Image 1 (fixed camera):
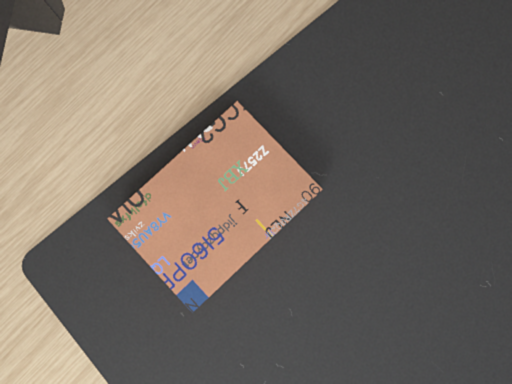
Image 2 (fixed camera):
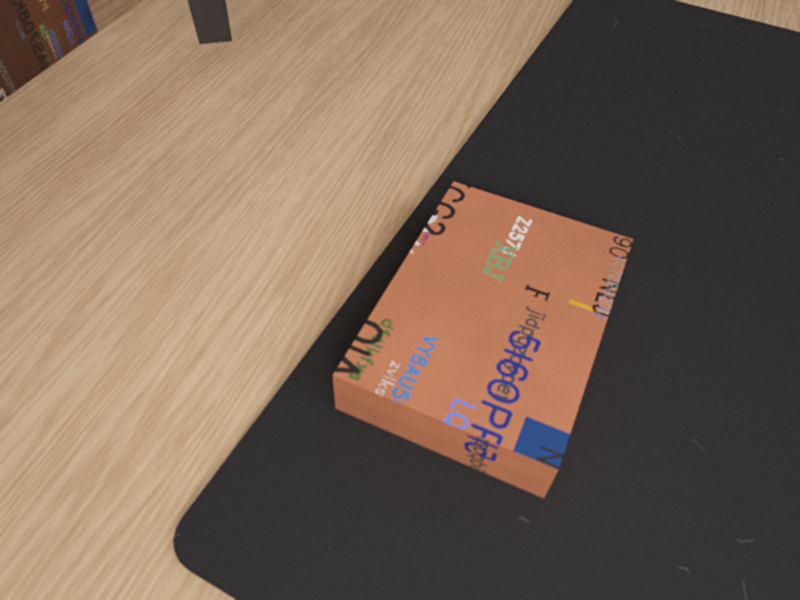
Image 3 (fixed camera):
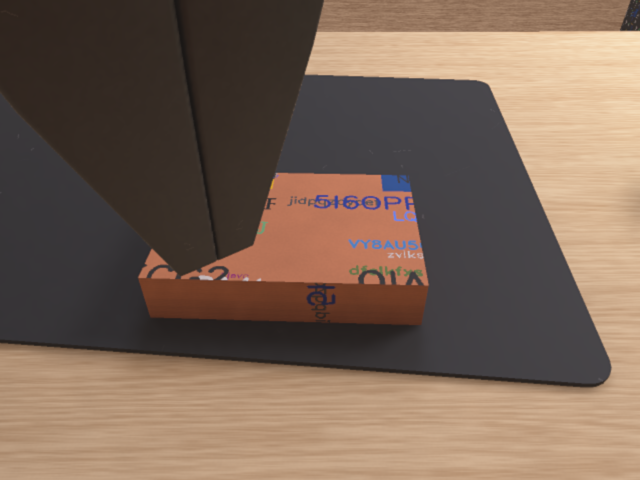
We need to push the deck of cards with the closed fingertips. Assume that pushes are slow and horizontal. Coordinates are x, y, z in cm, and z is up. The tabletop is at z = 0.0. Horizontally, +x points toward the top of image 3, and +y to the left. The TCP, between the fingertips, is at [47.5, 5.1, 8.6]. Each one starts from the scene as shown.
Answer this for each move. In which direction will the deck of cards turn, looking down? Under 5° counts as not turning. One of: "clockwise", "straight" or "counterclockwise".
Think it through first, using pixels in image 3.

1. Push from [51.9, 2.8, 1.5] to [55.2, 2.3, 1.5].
Center of mass: [291, 239]
Path: [337, 331] to [348, 262]
Looking along the push, its line passes 2.4 cm right of the center of mass.
Pushing on the right turns it counterclockwise.
Answer: counterclockwise

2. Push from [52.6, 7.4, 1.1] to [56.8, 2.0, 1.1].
Center of mass: [291, 239]
Path: [197, 324] to [354, 243]
Looking along the push, its line passes 1.8 cm right of the center of mass.
Pushing on the right turns it counterclockwise.
Answer: counterclockwise
